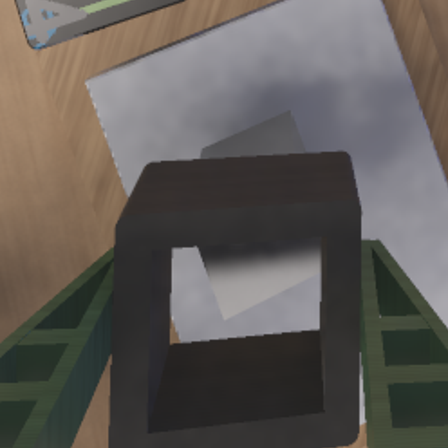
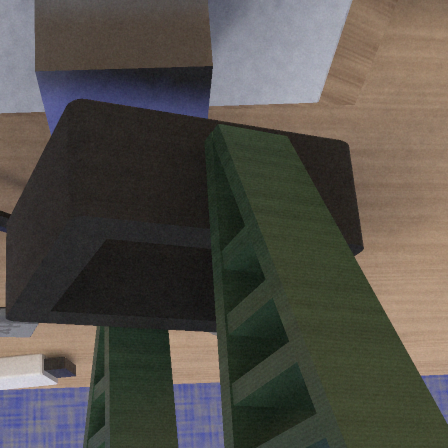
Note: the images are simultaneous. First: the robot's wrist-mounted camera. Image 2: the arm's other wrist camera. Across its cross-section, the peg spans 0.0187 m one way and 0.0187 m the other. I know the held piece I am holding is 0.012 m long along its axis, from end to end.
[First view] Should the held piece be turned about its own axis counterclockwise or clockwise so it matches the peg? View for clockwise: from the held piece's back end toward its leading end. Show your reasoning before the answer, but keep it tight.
Across its leading end, its midline runs from (139, 269) to (350, 252)
Matched to the peg, that would run from (146, 307) to (344, 216)
So it's rolled about 21° clockwise
Answer: counterclockwise
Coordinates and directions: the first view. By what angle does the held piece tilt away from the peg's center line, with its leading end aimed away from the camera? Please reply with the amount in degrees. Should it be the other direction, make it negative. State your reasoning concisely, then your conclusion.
If it were straight, the held piece would be seen about 35° from end-on
It's seen about 36° from end-on
Its back end leans 36 - 35 = 1° away from the camera, so its leading end points toward the camera
Answer: -1
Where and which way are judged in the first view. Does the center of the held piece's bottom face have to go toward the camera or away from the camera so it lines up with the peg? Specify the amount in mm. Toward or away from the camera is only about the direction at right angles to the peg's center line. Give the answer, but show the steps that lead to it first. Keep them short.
The first view: leading end at (247, 260), peg at (259, 240)
The second view: leading end at (167, 186), peg at (127, 112)
Let g be the gap along the axis, d the offset away from the first view's camera, and s the offset to the right in the first view
s ≈ -1.7 mm
In the first view it looks 2.3 mm out along the axis: 0.56 g + 0.83 d + 0.01 s = 2.3
In the second view it looks 8.2 mm out along the axis: 0.87 g - 0.18 d + 0.45 s = 8.2
Solving: g = 9.5 mm, d = -3.7 mm
Answer: away, 3.7 mm
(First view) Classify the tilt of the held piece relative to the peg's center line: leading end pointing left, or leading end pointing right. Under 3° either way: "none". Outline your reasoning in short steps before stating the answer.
Leading end at (247, 260)
10 mm back along its center line: (241, 319)
If it were straight, that would be at (243, 318)
The difference has a component of 2.4 px left
At about 8.02 px/mm, that's 2.4 / 8.02 = 0.3 mm
Its back end leans asin(0.3 / 10) = 2° that way, so its leading end points right
Answer: none
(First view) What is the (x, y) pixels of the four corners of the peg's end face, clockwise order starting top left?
(184, 212), (294, 162), (331, 266), (224, 320)
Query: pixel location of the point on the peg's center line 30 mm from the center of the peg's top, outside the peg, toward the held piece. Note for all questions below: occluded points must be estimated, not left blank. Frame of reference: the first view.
(251, 434)
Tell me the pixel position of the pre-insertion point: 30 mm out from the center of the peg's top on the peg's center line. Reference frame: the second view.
(138, 367)
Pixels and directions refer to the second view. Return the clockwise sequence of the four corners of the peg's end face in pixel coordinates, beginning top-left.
(34, 71), (213, 65), (204, 146), (55, 152)
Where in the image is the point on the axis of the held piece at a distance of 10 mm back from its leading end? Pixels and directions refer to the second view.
(172, 269)
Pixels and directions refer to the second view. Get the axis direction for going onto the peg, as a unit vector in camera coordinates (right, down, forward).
[-0.07, -0.94, 0.32]
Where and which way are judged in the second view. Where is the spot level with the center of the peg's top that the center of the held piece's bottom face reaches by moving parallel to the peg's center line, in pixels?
(162, 110)
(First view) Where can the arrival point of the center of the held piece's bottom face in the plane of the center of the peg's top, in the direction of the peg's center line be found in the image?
(250, 217)
